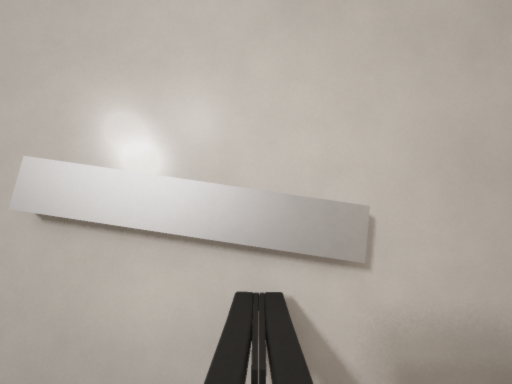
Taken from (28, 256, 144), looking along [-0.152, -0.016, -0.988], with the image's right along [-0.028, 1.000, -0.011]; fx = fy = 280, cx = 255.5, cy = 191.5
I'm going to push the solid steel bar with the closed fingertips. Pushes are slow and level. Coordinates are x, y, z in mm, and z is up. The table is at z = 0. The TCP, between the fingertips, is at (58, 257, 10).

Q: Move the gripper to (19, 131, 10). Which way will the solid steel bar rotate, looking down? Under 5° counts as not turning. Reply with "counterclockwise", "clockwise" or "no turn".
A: no turn
